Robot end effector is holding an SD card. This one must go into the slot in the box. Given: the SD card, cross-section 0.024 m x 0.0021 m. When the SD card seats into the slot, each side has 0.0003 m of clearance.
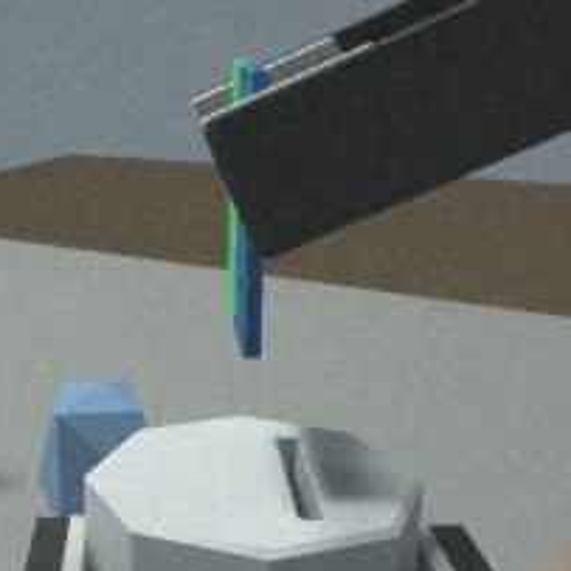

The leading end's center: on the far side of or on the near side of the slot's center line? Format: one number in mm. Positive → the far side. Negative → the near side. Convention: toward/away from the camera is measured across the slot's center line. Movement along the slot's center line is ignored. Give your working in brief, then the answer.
Leading end at (242, 330), slot at (298, 474)
Gap along the axis ≈ 17.0 mm
Pushed straight in, it lands at (238, 458)
Its miss has a component of 12.1 px to the far side
Scale that way ≈ 3.16 px/mm
Offset = 12.1 / 3.16 = 3.8 mm
Answer: +3.8
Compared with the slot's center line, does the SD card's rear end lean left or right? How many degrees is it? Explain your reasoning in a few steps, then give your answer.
Leading end at (242, 330)
30 mm back along its center line: (248, 82)
If it were straight, that would be at (250, 82)
The difference has a component of 2.2 px left
At about 8.7 px/mm, that's 2.2 / 8.7 = 0.3 mm
Its rear end leans asin(0.3 / 30) = 1° that way, so its leading end points right
Answer: Left, 1 degree
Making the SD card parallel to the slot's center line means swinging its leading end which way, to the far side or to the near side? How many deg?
Far side, 1 degree
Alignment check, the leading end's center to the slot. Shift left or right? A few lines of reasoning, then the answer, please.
Leading end at (242, 330), slot at (298, 474)
Gap along the axis ≈ 17.0 mm
Pushed straight in, it lands at (238, 458)
Its miss has a component of 60.2 px left
Scale that way ≈ 8.12 px/mm
Offset = 60.2 / 8.12 = 7.4 mm
Answer: Right
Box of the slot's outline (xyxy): [276, 436, 324, 518]
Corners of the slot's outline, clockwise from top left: (276, 436), (297, 436), (324, 518), (300, 518)
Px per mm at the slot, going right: 8.3
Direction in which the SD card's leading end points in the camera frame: [0.02, 0.97, 0.26]
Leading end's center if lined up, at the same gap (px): (304, 341)
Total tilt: 1 degree
